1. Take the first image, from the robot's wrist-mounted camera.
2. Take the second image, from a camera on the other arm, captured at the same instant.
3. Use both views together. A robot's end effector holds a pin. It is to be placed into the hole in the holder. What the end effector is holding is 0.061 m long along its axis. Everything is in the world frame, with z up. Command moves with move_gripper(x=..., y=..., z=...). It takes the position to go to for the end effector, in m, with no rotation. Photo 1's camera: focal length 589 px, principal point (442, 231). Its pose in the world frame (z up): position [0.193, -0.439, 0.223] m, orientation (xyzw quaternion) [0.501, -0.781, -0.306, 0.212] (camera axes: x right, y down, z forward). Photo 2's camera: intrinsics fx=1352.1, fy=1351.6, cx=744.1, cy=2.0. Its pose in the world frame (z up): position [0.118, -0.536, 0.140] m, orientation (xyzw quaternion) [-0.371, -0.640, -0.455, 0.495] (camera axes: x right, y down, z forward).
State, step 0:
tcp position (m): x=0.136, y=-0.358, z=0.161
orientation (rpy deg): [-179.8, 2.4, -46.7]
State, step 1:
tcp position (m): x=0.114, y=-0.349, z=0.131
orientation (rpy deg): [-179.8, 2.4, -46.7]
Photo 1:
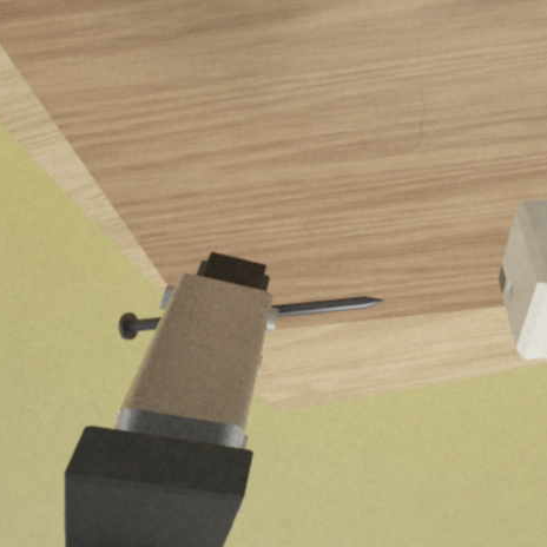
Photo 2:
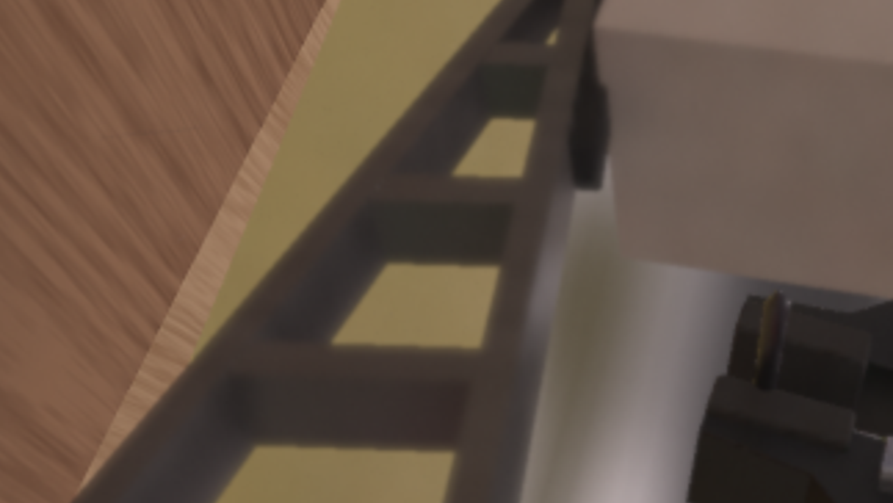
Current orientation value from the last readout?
[-179.8, 2.4, -46.7]
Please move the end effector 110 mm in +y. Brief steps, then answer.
Now at x=0.114, y=-0.349, z=0.131
Move by x=0.000, y=0.110, z=0.000
x: 0.114 + 0.000 = 0.114
y: -0.349 + 0.110 = -0.239
z: 0.131 + 0.000 = 0.131
Answer: move_gripper(x=0.114, y=-0.239, z=0.131)
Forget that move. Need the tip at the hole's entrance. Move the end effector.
move_gripper(x=0.102, y=-0.375, z=0.129)
